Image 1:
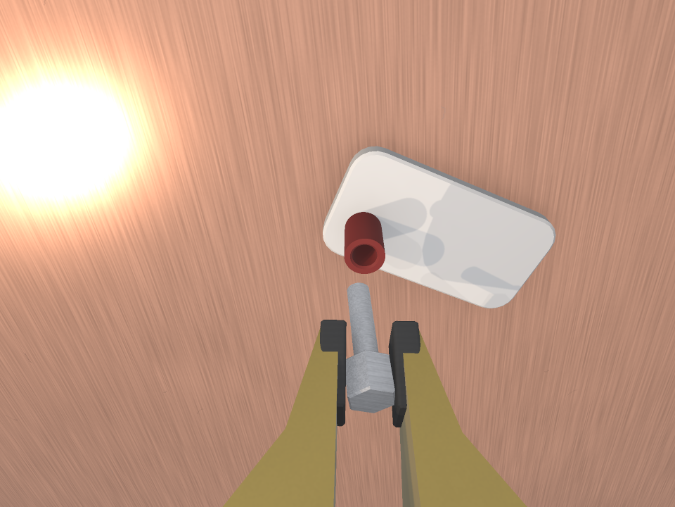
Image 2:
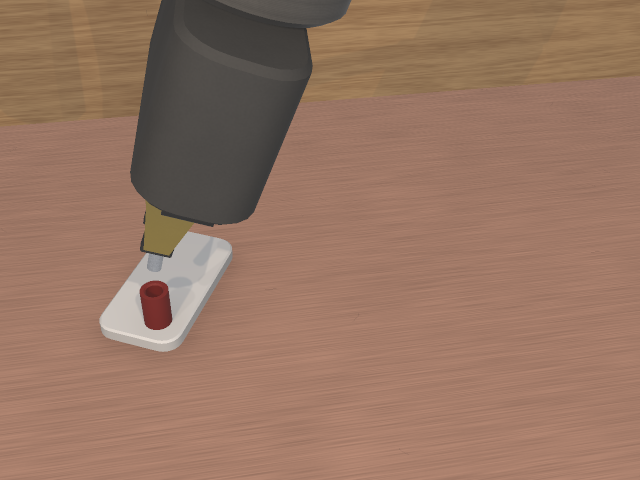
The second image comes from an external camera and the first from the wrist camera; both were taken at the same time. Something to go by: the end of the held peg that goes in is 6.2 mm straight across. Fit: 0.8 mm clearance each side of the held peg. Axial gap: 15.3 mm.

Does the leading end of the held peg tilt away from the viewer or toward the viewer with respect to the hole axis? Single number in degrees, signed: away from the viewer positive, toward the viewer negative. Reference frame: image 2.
-3
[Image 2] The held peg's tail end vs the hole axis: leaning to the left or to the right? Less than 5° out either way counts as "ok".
Right
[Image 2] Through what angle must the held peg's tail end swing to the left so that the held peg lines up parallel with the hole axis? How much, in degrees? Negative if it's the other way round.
14
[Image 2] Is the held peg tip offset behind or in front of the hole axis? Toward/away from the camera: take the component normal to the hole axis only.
In front
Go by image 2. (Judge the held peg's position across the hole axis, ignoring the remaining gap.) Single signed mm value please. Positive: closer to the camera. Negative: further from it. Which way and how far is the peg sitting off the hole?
2.5
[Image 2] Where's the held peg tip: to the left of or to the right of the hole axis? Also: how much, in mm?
1.4 mm right
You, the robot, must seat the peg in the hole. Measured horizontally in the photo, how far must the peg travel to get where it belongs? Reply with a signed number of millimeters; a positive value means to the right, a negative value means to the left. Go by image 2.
-1.4 mm
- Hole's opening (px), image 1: [364, 256]
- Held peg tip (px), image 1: [358, 290]
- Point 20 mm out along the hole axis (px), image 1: [366, 294]
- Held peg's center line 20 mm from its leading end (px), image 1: [365, 351]
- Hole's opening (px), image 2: [153, 290]
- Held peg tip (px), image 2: [154, 267]
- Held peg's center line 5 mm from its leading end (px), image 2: [155, 258]
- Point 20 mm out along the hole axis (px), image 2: [148, 256]
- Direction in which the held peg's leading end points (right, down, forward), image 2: [-0.25, 0.81, 0.54]
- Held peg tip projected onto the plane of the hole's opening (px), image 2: [157, 293]
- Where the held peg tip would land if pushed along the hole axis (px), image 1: [357, 261]
